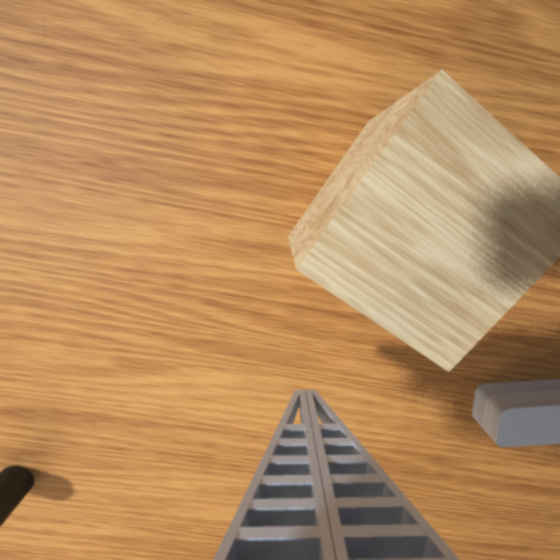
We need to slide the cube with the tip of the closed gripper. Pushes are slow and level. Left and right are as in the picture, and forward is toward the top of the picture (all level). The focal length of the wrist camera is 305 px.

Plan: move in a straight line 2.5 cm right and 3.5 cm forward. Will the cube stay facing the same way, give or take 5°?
Yes.

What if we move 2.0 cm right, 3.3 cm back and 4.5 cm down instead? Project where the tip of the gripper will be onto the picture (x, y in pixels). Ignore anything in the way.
(333, 393)

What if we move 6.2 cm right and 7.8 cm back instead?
(454, 558)

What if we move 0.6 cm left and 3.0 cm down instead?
(283, 349)

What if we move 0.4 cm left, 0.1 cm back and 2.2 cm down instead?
(289, 361)
